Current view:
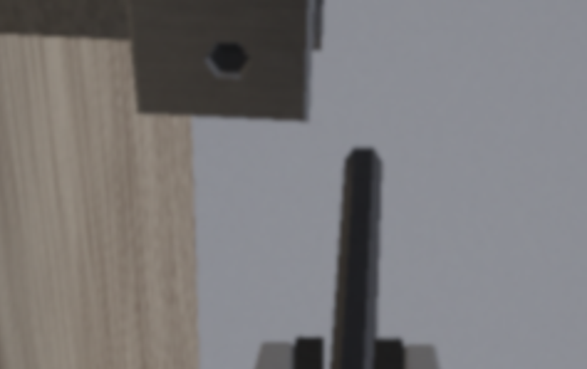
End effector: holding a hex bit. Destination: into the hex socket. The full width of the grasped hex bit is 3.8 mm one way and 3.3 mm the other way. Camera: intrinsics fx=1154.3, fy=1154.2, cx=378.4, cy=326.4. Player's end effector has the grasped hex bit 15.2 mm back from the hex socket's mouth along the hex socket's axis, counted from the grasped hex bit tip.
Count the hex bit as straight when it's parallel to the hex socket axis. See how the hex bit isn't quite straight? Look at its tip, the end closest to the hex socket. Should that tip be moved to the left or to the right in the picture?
Left
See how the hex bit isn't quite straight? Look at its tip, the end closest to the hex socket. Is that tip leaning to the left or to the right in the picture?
Right
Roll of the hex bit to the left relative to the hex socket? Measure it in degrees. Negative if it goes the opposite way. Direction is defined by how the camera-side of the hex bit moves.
2.3
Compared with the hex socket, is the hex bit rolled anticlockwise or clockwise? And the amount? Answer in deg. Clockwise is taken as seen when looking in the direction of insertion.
Anticlockwise, 2.3°
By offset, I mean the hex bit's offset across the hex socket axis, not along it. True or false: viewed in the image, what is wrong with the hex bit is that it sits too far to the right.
True
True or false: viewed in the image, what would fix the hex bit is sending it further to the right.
False
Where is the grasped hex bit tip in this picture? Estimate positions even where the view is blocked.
(363, 159)
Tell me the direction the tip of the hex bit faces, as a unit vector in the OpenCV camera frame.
[0.02, -0.72, 0.70]
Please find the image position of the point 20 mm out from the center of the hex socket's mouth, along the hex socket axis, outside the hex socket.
(213, 180)
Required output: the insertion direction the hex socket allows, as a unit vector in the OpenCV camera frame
[-0.02, -0.73, 0.69]
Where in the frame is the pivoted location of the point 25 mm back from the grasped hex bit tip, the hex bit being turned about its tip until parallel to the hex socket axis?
(365, 345)
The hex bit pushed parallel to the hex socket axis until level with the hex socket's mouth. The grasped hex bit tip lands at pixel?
(362, 71)
